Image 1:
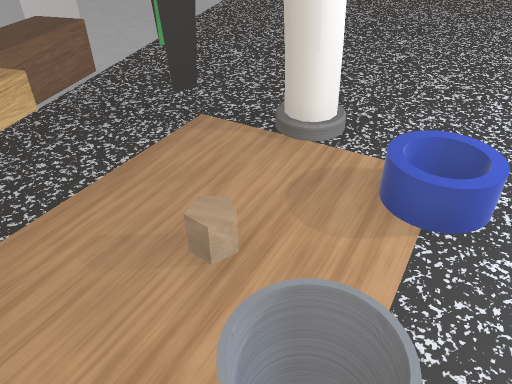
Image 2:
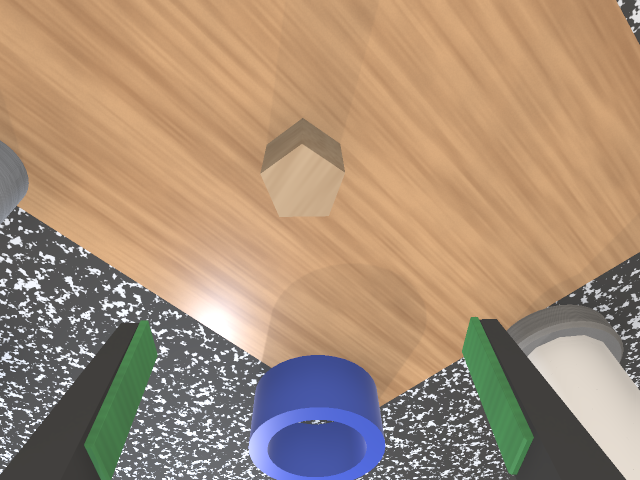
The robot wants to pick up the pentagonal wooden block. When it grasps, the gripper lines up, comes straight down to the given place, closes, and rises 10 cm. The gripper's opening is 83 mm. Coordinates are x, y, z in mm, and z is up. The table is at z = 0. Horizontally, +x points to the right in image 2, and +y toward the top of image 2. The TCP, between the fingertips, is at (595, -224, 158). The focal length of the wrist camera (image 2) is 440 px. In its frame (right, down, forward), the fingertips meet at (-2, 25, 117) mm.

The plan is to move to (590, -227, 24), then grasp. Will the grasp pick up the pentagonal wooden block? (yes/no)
yes

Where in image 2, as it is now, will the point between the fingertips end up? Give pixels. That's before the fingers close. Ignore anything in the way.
(299, 154)

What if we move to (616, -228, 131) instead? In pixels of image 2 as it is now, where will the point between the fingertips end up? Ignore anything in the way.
(375, 281)

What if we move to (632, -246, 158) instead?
(435, 387)

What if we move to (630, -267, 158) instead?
(420, 429)

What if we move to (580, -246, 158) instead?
(257, 391)

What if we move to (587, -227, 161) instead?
(280, 350)
